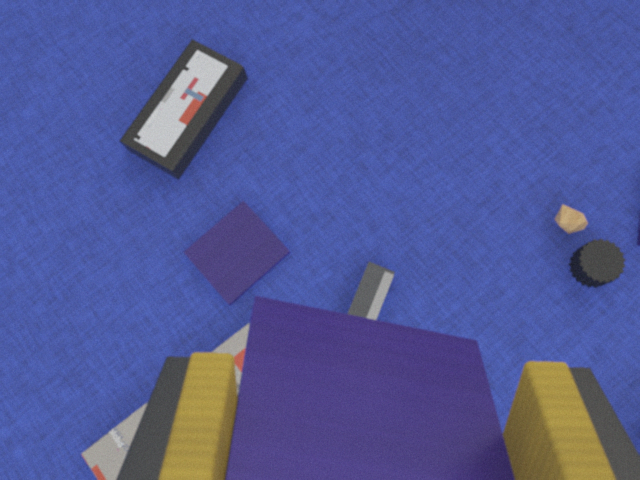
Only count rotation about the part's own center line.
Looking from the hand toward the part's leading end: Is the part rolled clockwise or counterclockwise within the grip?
Clockwise

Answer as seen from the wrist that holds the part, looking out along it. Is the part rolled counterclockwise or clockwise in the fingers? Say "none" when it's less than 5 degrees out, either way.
Clockwise

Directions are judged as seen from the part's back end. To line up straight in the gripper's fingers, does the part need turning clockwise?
No
